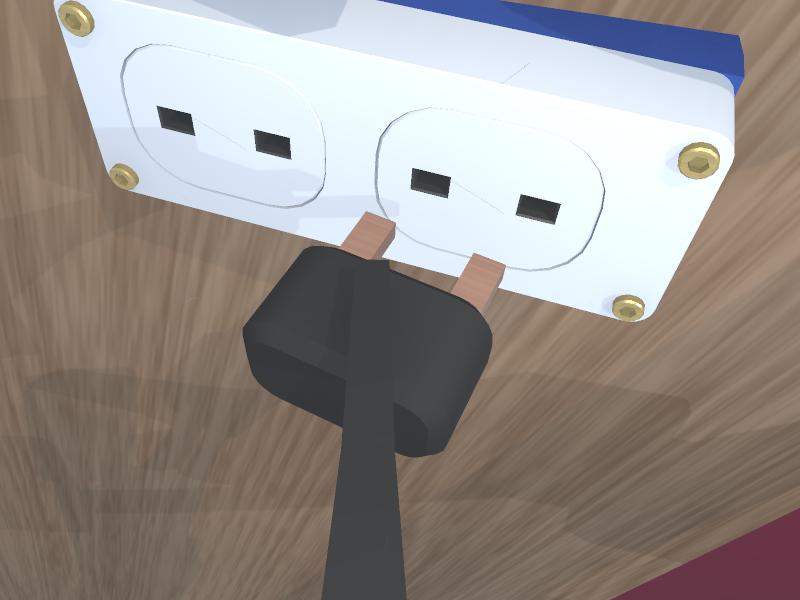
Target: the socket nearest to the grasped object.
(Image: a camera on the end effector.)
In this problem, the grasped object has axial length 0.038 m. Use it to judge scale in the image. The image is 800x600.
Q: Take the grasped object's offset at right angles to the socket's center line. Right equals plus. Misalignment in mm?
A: -5.8 mm
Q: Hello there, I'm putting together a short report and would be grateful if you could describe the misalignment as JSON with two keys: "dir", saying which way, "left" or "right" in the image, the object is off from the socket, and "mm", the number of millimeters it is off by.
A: {"dir": "left", "mm": 5.8}
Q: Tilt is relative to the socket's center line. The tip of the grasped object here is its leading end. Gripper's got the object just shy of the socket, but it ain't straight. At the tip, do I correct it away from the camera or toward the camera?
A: Away
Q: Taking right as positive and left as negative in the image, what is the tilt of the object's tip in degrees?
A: 9°
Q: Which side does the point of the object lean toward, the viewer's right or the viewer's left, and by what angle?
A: The viewer's right, 9°
